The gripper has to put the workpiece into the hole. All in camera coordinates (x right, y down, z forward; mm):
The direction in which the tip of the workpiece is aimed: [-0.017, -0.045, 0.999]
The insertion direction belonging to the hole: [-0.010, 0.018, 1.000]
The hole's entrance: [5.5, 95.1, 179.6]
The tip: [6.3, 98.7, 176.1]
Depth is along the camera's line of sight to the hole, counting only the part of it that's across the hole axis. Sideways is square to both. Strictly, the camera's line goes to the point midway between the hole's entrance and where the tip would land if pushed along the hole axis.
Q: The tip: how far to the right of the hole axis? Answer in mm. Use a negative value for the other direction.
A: 0.4
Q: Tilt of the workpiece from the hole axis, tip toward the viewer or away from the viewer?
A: Toward
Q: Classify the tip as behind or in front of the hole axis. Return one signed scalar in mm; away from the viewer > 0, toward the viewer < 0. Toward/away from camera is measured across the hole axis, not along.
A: 3.7
